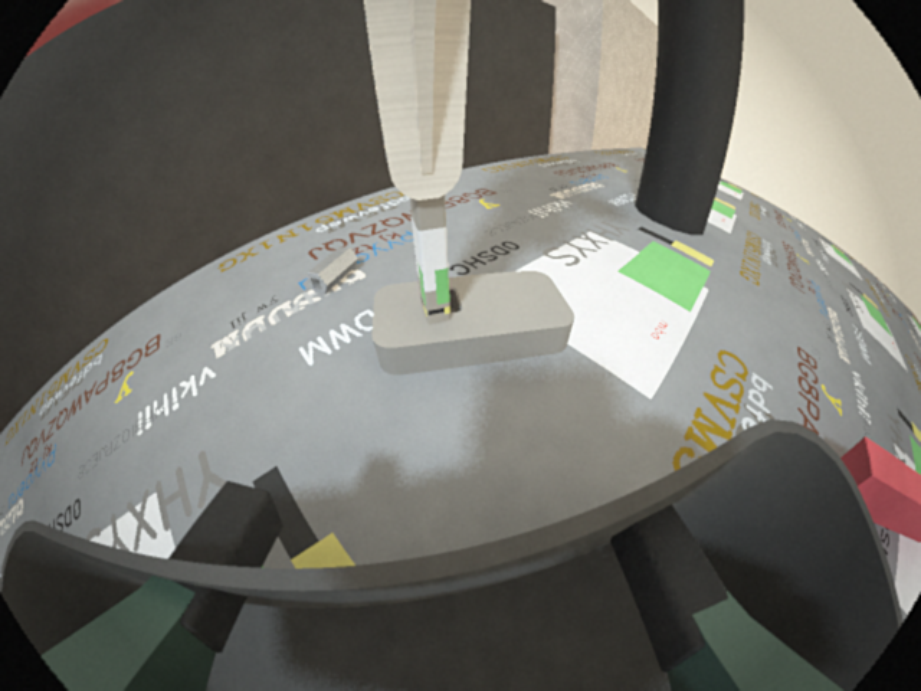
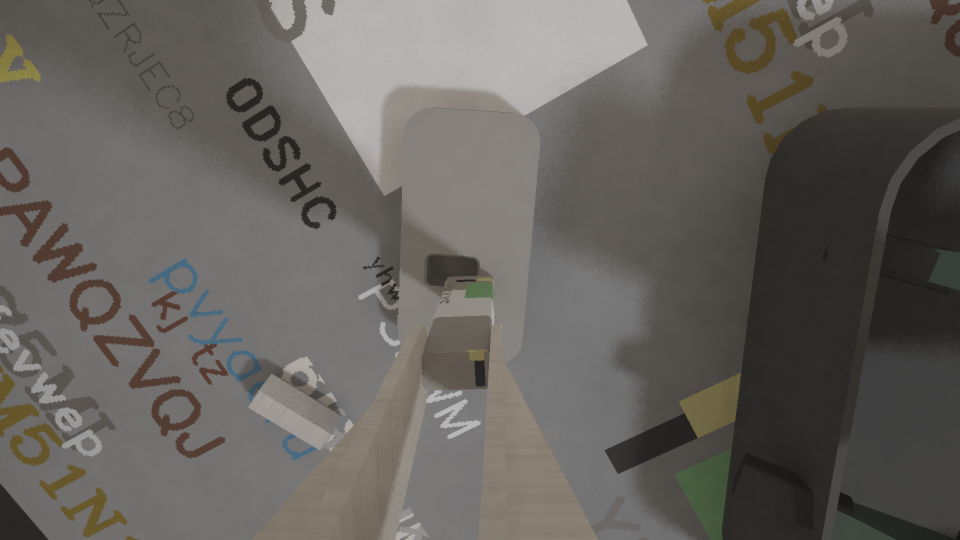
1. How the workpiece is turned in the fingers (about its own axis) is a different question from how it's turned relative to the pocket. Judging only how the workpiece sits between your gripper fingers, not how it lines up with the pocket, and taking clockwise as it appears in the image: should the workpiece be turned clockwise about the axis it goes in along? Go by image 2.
Yes

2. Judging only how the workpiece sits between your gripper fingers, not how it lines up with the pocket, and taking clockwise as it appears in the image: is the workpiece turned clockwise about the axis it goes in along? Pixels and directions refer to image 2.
No

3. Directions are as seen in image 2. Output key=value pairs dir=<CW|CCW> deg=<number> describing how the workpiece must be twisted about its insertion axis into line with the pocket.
dir=CW deg=7

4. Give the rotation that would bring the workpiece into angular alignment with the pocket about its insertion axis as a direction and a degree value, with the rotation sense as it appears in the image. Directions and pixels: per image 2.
clockwise 7 deg

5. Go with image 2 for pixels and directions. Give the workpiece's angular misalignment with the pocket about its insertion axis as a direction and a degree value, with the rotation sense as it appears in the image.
anticlockwise 7 deg

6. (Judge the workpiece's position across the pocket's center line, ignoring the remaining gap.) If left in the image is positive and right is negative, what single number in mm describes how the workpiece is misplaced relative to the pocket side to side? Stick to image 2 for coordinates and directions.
-7.1 mm

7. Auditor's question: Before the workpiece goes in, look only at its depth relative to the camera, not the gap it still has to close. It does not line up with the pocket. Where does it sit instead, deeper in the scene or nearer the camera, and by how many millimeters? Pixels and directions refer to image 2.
Deeper in the scene, 4.0 mm

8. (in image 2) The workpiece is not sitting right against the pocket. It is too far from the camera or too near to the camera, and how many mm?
Too far from the camera, by 4.0 mm.

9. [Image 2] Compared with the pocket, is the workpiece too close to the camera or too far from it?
Too far
